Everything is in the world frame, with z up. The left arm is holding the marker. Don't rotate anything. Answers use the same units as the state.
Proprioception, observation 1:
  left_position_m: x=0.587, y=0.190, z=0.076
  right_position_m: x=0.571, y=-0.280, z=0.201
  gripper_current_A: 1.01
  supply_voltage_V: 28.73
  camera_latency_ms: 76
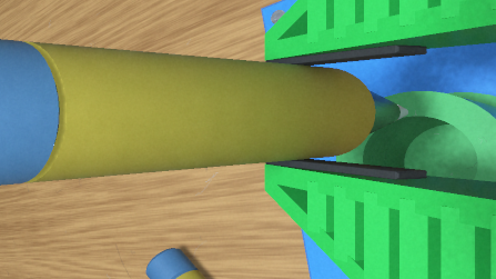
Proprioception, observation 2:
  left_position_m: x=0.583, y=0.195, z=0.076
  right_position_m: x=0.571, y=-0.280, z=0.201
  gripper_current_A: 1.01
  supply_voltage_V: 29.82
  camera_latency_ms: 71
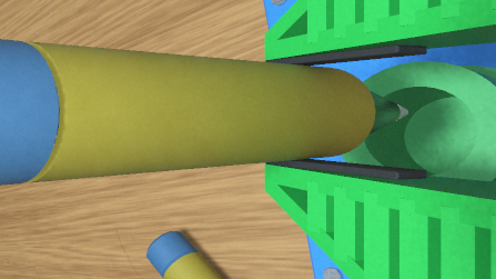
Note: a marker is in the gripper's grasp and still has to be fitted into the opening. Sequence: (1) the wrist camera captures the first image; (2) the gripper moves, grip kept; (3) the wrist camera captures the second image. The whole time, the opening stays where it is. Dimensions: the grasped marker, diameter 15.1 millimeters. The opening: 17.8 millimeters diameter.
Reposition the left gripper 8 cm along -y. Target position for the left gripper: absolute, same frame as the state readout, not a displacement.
x=0.583, y=0.115, z=0.076
